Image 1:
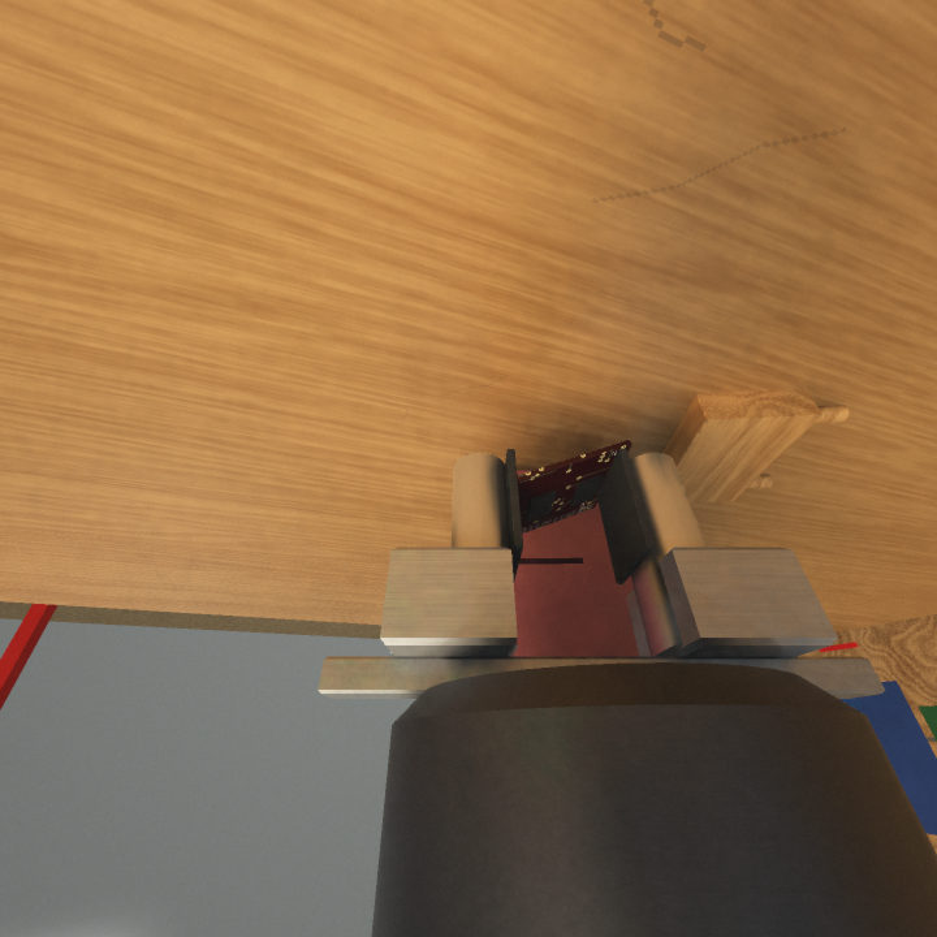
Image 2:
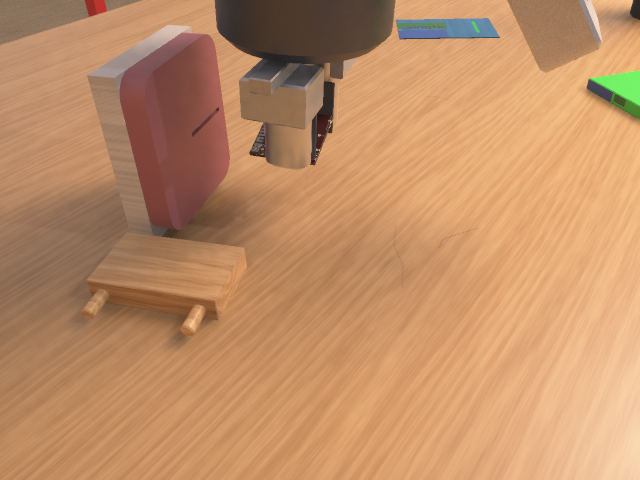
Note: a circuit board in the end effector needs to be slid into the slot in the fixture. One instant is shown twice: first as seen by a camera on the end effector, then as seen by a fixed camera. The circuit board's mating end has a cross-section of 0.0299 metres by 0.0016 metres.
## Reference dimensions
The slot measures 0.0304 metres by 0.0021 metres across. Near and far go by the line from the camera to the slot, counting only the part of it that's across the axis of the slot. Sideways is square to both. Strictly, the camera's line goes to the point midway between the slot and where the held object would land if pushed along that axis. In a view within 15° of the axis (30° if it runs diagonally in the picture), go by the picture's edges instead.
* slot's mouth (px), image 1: (540, 561)
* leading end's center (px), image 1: (549, 521)
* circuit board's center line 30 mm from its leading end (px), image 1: (573, 465)
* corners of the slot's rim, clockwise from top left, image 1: (497, 558), (582, 557), (583, 563), (497, 564)
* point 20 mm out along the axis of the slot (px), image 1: (548, 539)
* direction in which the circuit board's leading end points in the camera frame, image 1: [-0.02, 0.55, 0.83]
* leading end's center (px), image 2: (260, 130)
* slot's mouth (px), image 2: (206, 121)
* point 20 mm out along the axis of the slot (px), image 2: (243, 125)
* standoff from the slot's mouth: 0.028 m
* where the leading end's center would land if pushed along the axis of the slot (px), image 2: (207, 124)
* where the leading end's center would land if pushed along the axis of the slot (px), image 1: (537, 555)
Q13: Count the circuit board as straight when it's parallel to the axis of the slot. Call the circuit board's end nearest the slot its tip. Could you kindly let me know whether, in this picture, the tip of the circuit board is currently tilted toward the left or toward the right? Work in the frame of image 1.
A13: The tip is tilted toward the left.
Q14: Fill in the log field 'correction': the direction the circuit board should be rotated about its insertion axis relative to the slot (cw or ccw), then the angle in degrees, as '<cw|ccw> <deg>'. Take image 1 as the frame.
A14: cw 20.9
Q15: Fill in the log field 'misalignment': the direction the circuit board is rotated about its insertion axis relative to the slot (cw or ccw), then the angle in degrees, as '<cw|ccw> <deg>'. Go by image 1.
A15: ccw 20.9
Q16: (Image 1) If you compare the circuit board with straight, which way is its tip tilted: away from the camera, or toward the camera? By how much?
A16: Toward the camera, 1.5 degrees
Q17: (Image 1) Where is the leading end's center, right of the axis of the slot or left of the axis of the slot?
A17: left
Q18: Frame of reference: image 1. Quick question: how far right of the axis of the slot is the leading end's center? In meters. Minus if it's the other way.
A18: -0.001
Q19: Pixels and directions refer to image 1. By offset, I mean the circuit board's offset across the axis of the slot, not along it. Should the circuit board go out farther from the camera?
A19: No
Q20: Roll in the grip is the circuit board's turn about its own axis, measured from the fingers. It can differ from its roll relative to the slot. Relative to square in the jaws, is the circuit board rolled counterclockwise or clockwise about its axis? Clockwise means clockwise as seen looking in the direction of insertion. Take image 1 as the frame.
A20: counterclockwise
